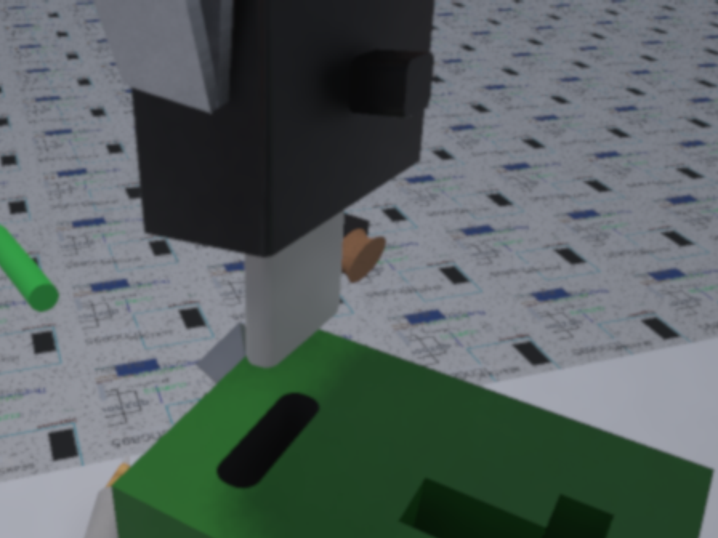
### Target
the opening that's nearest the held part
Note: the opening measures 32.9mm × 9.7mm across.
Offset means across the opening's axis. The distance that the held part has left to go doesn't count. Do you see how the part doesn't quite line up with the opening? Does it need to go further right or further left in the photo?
It needs to go further left.
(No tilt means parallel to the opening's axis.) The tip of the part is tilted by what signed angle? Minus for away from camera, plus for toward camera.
+8°
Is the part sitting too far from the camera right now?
No
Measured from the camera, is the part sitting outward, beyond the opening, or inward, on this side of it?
Inward
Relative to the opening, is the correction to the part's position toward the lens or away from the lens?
Away from the lens
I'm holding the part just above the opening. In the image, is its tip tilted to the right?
Yes
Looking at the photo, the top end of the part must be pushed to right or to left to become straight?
right
